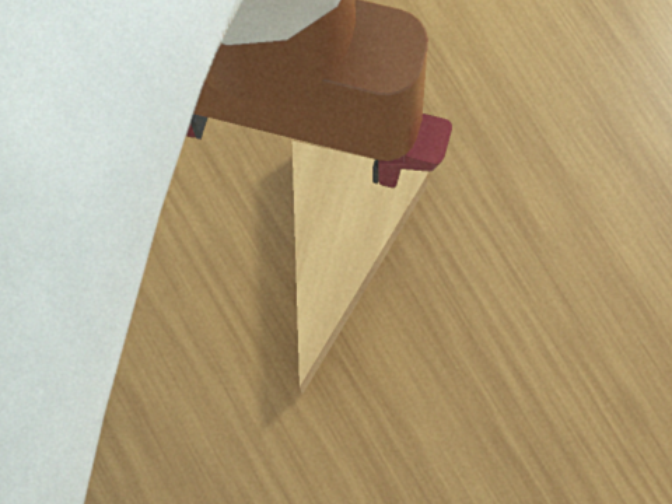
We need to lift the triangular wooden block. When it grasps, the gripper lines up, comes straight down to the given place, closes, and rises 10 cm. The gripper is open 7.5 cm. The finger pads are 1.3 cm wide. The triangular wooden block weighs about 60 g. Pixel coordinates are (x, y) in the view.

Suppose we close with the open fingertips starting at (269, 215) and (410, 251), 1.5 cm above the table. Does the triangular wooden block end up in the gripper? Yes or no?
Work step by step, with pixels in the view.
Way in: clear.
The fingers overlap it by 0.7 cm from their tips.
Width at the pads: 5.1 cm
Once gripped, the pads press on it about 15° from head-on.
Weight: about 60 g
Center of mass: (341, 237), 0.1 cm horizontally from the middle of where it's gripped
The pads can hold that.
Answer: Yes
